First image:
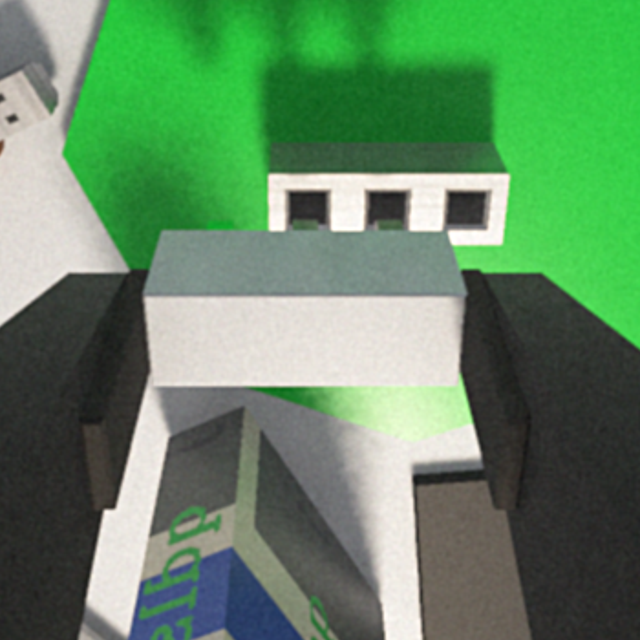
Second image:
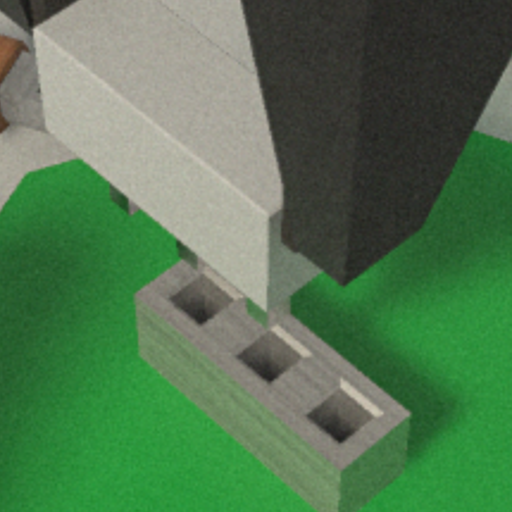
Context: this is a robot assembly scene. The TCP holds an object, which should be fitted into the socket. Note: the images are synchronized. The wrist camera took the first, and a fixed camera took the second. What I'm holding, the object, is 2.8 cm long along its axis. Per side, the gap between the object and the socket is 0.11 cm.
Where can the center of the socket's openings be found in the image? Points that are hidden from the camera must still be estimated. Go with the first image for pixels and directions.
(387, 209)
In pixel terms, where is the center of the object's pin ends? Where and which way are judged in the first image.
(305, 231)
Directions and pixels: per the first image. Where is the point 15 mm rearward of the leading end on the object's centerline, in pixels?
(305, 285)
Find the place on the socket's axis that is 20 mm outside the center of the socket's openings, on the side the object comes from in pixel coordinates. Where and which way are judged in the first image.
(399, 278)
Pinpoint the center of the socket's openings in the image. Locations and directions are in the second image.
(269, 352)
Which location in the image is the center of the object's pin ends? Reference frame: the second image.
(198, 255)
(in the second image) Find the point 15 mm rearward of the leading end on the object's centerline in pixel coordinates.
(195, 169)
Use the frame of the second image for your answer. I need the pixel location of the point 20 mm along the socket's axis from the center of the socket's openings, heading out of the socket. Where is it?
(270, 244)
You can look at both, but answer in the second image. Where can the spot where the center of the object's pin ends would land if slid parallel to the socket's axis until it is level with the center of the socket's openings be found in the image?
(200, 292)
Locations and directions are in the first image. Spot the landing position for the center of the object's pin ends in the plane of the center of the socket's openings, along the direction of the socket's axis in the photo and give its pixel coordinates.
(305, 209)
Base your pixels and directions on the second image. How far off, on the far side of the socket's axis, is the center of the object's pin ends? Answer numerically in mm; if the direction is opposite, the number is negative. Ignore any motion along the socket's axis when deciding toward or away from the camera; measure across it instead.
9.3
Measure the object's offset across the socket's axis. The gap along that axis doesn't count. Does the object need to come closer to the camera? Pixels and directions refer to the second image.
Yes.
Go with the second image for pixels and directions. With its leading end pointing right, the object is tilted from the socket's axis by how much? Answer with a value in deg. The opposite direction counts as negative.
0
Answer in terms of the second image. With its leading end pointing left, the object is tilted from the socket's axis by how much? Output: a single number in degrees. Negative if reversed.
0
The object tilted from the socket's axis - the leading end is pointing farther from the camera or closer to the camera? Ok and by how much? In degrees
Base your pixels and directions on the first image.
0 degrees
